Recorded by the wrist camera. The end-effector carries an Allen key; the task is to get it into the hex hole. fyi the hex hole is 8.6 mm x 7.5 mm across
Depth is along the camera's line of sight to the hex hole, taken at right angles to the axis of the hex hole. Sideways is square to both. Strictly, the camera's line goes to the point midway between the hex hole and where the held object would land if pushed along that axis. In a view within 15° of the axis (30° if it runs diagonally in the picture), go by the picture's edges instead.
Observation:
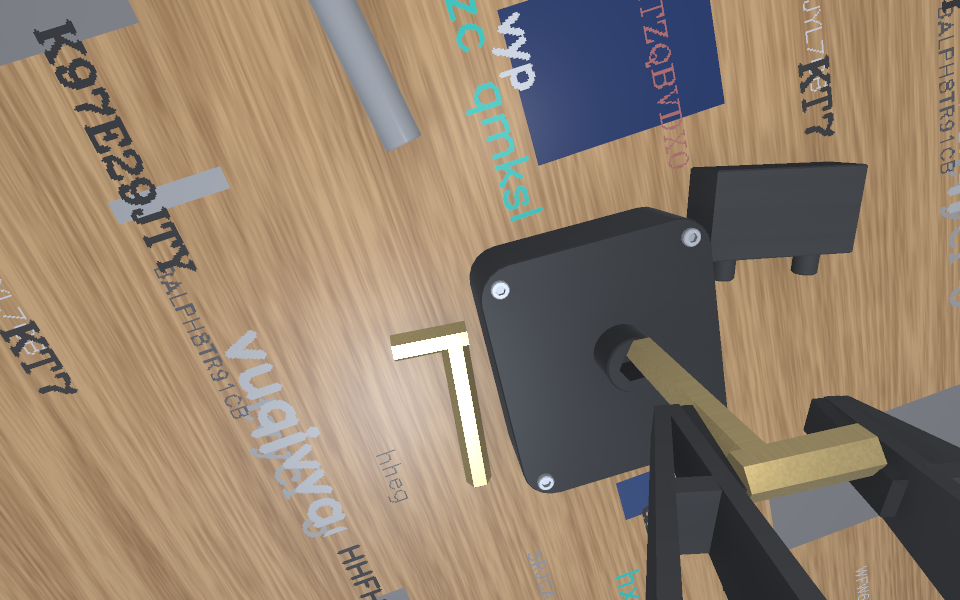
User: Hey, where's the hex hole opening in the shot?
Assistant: (636, 365)
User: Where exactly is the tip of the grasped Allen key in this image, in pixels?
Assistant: (641, 351)
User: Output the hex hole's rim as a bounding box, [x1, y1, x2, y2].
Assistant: [620, 350, 651, 380]
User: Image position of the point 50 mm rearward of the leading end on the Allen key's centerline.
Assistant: (766, 477)
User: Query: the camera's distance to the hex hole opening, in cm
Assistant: 13.8 cm
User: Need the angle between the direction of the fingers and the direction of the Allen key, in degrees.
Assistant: 9 degrees
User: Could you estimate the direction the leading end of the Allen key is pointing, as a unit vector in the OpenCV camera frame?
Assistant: [-0.10, -0.29, 0.95]
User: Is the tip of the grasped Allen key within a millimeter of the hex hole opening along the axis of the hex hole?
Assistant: Yes
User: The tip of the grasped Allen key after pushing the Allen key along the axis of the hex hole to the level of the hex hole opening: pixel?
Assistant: (641, 350)
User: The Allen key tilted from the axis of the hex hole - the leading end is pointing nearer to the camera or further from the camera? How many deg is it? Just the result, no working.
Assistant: Further, 2 degrees
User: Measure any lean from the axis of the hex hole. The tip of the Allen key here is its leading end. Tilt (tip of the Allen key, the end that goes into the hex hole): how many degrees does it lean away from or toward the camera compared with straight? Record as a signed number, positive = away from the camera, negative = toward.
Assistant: 2°
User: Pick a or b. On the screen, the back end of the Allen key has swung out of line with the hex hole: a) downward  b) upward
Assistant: a
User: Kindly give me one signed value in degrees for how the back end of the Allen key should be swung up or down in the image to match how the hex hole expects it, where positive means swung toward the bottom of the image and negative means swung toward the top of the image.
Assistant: -2°
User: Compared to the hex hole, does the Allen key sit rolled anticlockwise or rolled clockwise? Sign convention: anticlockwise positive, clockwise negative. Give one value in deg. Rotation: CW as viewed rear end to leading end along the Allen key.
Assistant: -3
